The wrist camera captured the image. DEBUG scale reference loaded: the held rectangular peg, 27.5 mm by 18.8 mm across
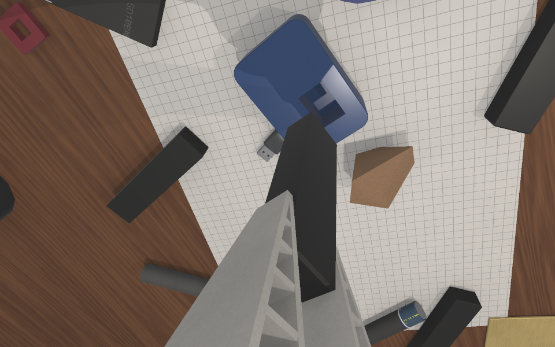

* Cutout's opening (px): x=321, y=106
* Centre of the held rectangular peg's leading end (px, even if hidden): x=312, y=135
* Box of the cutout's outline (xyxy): [298, 81, 345, 129]
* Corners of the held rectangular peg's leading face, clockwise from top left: x=290, y=127, x=311, y=113, x=334, y=143, x=313, y=155
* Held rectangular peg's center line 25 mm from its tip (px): x=309, y=153
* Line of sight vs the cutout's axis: 20°
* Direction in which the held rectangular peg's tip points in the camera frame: [0.15, -0.53, 0.84]
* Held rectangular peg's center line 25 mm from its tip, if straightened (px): x=311, y=153
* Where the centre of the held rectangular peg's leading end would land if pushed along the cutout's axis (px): x=313, y=115
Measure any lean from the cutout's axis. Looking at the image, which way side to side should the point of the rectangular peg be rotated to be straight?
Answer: Left
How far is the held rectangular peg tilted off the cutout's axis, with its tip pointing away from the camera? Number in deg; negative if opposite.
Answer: -1
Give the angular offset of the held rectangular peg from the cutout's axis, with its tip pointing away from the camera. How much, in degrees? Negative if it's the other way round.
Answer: -1
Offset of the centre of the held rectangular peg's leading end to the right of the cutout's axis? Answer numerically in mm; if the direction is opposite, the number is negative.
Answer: -5.6
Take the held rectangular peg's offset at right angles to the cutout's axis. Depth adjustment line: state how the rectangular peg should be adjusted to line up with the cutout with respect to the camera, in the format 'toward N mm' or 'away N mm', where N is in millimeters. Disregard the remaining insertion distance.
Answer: toward 7.1 mm
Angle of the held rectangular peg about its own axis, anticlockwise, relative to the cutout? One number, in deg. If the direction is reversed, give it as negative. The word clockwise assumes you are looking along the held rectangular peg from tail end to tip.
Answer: 0
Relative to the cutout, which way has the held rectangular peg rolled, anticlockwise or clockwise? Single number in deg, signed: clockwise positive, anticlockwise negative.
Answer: 0
